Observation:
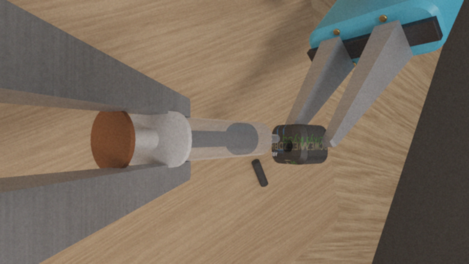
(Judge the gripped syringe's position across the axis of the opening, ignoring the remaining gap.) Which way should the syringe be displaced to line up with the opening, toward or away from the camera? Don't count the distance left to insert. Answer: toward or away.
away
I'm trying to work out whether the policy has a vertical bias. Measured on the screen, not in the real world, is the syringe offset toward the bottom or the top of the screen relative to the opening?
Top
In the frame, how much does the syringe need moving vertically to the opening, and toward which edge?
3.6 mm, toward the bottom edge
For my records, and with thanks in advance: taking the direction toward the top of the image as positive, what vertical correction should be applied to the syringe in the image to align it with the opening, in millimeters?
-3.6 mm
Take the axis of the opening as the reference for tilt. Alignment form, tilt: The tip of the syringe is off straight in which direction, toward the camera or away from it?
The tip is off straight by 16° away from the camera.
